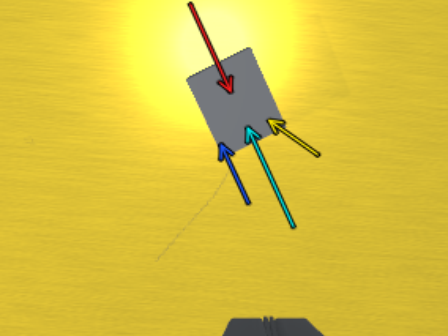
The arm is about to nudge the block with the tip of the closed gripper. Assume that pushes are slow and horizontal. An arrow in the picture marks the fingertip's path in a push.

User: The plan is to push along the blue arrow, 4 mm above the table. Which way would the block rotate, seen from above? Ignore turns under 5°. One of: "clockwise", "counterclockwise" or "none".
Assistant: clockwise
